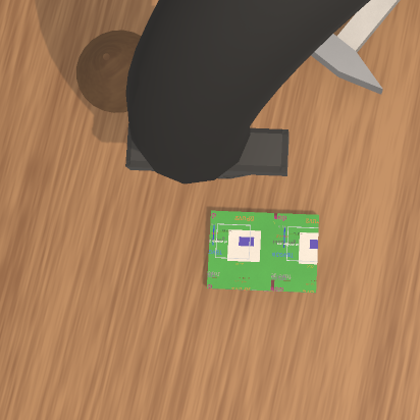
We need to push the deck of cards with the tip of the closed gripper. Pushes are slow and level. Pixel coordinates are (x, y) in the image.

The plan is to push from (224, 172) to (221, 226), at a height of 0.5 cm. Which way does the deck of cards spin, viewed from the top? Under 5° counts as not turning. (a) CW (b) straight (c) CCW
c
